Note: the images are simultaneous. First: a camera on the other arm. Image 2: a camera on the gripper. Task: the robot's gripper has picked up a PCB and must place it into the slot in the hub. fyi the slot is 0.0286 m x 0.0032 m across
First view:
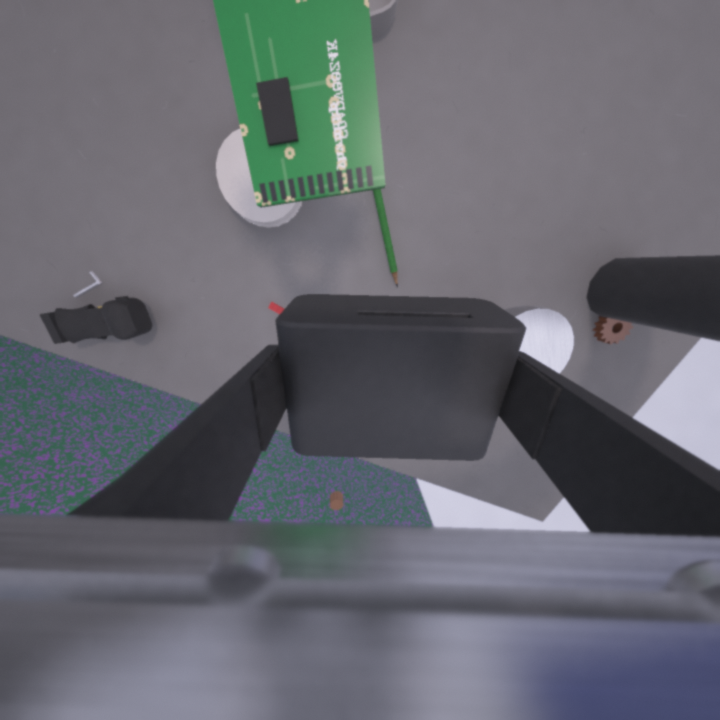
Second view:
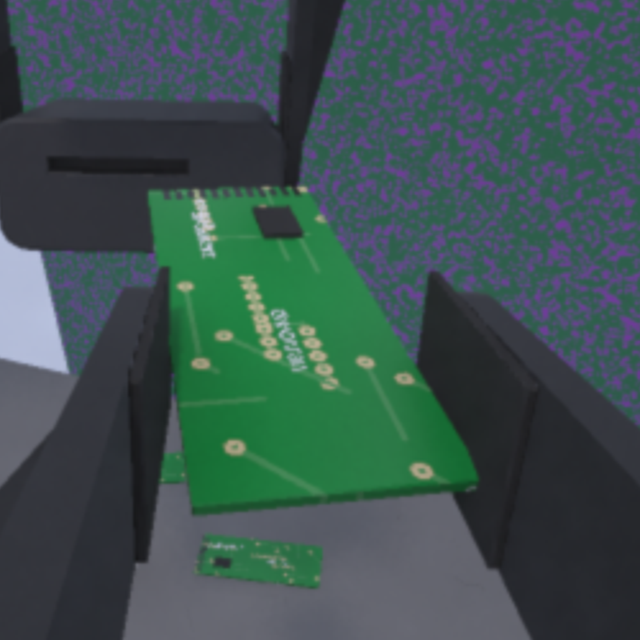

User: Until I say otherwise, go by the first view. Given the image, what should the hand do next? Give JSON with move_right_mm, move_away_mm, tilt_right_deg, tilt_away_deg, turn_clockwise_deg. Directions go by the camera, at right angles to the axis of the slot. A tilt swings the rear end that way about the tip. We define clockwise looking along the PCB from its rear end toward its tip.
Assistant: {"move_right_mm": 22.4, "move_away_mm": 1.1, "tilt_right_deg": 9, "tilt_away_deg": -11, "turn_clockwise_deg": 0}
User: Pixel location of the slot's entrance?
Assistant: (414, 314)
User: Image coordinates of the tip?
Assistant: (320, 197)
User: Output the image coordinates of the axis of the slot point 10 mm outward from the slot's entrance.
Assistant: (419, 273)
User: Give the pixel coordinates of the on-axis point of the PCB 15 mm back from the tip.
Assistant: (307, 110)
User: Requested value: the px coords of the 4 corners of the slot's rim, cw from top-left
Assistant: (357, 310), (468, 313), (473, 317), (357, 314)
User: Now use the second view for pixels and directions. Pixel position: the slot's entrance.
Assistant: (117, 166)
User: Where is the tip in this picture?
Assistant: (227, 192)
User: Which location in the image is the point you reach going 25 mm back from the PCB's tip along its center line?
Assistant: (253, 263)
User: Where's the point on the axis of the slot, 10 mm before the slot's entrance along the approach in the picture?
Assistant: (110, 176)
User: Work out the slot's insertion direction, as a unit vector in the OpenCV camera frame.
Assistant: [0.01, -0.38, 0.93]
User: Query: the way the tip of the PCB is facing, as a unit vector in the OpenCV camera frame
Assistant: [-0.14, -0.54, 0.83]
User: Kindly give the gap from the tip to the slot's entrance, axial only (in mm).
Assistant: 24.9
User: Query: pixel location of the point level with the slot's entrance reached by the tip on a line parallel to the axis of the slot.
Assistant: (227, 165)
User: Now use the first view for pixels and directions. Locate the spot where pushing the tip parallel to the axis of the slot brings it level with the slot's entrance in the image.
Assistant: (325, 312)
